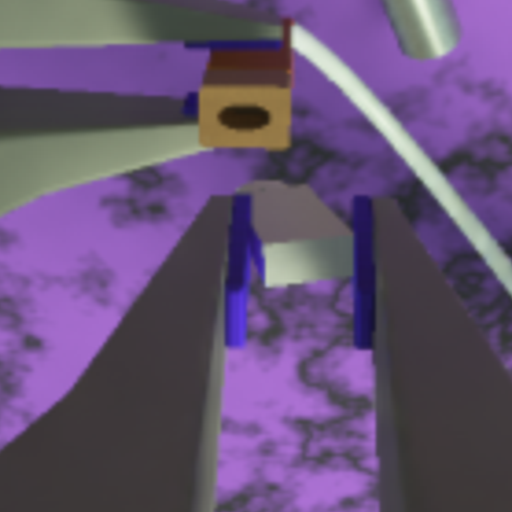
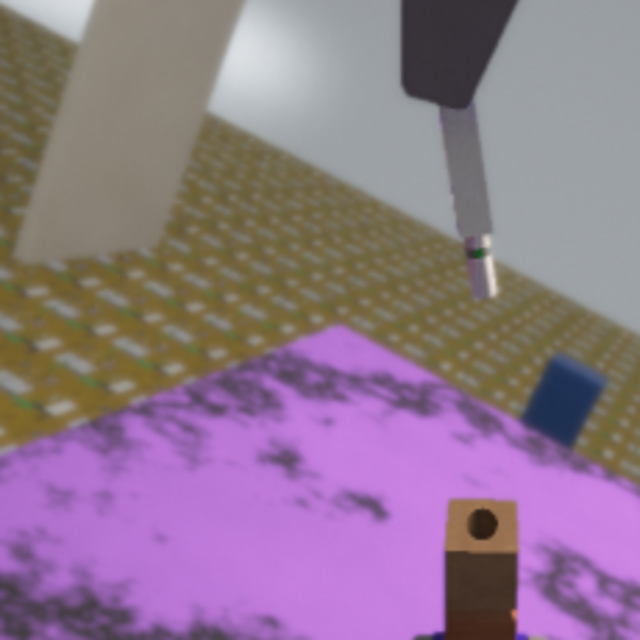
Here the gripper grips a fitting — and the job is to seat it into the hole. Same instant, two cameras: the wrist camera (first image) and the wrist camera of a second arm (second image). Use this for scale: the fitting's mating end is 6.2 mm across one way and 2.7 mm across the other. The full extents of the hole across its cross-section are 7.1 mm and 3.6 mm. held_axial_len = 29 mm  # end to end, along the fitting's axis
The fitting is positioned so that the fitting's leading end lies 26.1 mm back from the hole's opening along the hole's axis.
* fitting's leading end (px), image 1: (261, 191)
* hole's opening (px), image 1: (244, 117)
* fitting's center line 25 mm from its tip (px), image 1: (302, 249)
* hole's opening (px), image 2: (482, 523)
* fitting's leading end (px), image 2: (484, 295)
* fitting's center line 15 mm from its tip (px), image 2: (463, 154)
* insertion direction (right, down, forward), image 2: [-0.02, 0.93, 0.36]
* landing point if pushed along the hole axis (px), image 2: (480, 509)
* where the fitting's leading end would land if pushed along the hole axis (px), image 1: (269, 116)

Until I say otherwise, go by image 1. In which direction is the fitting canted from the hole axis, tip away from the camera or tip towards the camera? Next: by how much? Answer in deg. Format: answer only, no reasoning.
away, 11°

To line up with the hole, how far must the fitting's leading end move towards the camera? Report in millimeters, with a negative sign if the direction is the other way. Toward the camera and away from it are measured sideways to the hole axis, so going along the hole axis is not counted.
-0.5

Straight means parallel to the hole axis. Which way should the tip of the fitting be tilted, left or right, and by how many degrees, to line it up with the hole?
Right, 10 degrees

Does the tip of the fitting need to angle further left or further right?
Further right

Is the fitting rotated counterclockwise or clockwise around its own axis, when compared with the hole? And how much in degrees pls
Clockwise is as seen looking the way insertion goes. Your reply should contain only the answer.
counterclockwise, 4°

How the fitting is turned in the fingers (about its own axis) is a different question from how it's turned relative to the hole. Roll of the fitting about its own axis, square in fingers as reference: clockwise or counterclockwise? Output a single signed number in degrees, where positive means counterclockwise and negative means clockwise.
5
